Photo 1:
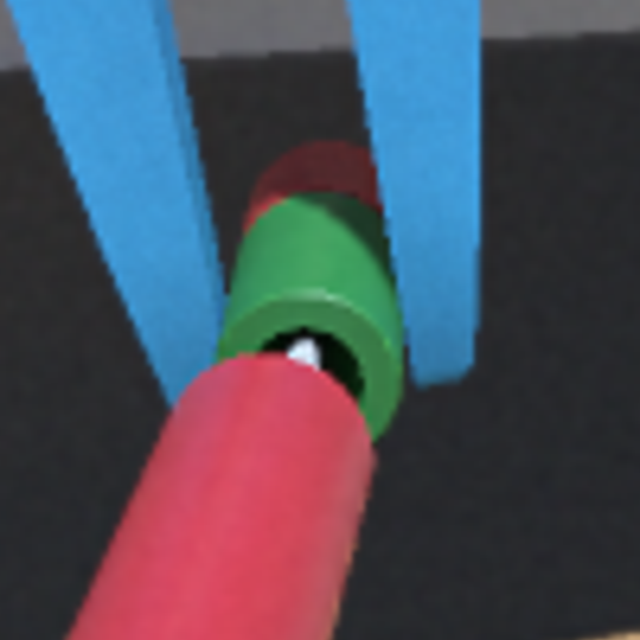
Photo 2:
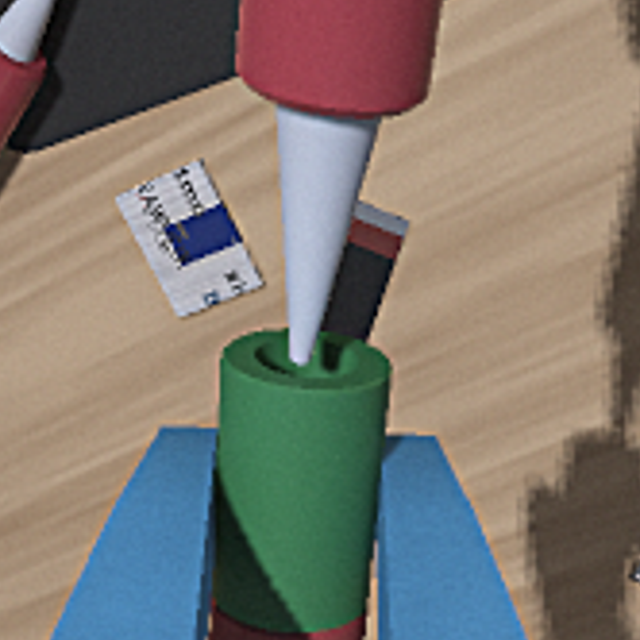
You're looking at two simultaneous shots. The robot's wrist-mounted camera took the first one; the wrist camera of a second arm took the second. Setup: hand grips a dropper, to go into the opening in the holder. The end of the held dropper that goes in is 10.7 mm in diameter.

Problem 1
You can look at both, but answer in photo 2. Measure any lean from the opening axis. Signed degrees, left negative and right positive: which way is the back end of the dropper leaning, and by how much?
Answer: +2°

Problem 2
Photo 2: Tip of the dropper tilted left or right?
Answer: Left

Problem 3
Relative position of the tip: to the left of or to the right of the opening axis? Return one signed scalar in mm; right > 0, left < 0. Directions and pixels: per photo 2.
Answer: -0.7

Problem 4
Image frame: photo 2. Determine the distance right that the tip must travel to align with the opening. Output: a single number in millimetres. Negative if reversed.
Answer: 0.7

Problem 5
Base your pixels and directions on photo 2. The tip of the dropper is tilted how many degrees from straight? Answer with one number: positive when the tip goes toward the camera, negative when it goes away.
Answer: -4°

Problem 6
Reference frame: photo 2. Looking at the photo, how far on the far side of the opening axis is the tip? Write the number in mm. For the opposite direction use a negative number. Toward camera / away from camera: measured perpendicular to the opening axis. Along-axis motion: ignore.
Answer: -3.6

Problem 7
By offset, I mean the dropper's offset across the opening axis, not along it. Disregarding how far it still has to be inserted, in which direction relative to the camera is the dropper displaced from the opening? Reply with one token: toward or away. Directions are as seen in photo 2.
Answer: toward
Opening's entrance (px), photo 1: (305, 384)
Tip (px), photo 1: (305, 352)
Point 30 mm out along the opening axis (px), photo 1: (284, 517)
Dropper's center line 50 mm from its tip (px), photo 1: (234, 553)
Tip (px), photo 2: (300, 359)
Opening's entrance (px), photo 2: (307, 357)
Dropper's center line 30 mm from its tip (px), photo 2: (334, 62)
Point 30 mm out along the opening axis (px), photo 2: (328, 60)
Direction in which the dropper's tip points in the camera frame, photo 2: [-0.13, 0.80, 0.59]
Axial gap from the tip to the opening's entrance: 1.1 mm
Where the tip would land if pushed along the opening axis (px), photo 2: (299, 369)
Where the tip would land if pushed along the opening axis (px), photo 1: (306, 347)
